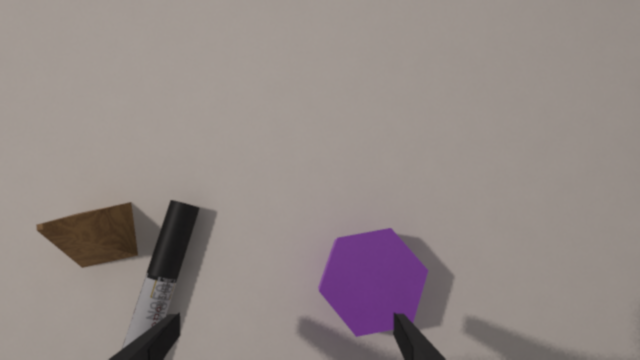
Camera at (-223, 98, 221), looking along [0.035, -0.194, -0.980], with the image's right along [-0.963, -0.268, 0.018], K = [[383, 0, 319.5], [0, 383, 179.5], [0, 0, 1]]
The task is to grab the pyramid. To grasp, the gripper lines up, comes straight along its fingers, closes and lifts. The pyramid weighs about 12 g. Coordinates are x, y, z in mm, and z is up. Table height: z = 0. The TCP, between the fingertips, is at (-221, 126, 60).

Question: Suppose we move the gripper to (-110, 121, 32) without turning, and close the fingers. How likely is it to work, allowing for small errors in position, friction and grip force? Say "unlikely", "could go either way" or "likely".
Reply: likely
